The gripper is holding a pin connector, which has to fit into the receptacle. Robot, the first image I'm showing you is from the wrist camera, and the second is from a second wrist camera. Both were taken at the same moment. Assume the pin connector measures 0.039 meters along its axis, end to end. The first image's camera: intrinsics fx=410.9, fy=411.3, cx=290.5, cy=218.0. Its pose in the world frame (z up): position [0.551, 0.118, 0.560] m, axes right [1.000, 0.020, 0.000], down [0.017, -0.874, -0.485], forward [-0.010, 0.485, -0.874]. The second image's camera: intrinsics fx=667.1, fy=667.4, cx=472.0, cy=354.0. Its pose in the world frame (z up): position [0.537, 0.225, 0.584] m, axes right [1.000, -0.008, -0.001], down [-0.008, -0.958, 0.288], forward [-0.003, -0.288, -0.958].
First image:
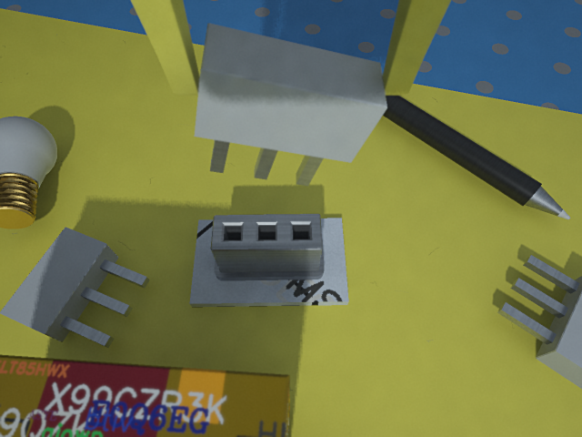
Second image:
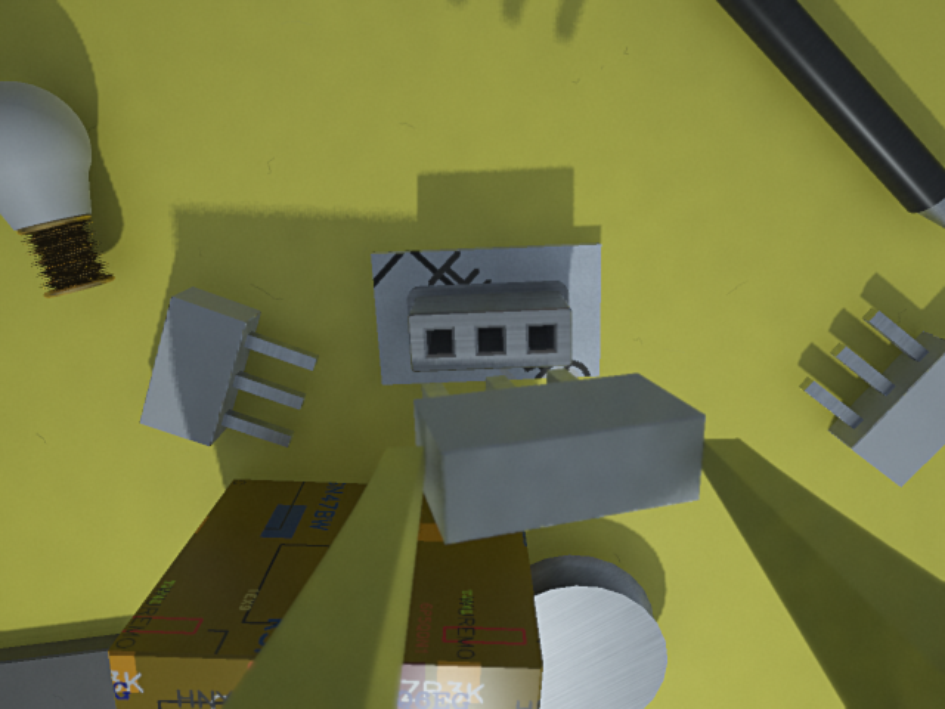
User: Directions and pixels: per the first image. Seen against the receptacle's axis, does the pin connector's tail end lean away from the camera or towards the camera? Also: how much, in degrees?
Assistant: 2 degrees towards

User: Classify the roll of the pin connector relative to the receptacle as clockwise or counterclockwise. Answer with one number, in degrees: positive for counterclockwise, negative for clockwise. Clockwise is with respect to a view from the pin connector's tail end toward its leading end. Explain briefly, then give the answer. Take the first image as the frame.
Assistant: Across its leading end, its midline runs from (210, 165) to (308, 180)
Matched to the receptacle, that would run from (210, 166) to (308, 180)
So it's rolled about 1° clockwise
=> -1

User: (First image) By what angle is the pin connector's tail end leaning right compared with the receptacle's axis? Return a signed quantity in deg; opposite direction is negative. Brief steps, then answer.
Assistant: Leading end at (260, 173)
30 mm back along its center line: (288, 96)
If it were straight, that would be at (251, 91)
The difference has a component of 35.9 px right
At about 4.65 px/mm, that's 35.9 / 4.65 = 7.7 mm
Its tail end leans asin(7.7 / 30) = 15° that way, so its leading end points left
=> 15

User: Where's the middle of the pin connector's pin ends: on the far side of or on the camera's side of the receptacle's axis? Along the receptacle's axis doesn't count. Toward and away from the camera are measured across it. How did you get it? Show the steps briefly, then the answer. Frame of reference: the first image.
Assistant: The first image: leading end at (260, 173), receptacle at (266, 231)
The second image: leading end at (495, 385), receptacle at (490, 340)
Let g be the gap along the axis, d the offset away from the first image's camera, and s the offset to the right in the first image
s ≈ 0.1 mm
In the first image it looks 16.2 mm out along the axis: 0.46 g + 0.89 d = 16.2
In the second image it looks 8.3 mm out along the axis: 0.27 g - 0.96 d - 0.05 s = 8.3
Solving: g = 33.6 mm, d = 0.8 mm
=> Far side
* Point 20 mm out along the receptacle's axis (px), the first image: (263, 201)
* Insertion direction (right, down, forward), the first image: [0.00, 0.49, 0.87]
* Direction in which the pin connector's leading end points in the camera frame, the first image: [-0.26, 0.46, 0.85]
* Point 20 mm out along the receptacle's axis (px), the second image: (493, 366)
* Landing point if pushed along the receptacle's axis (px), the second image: (490, 337)
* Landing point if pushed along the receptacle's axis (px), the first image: (266, 229)
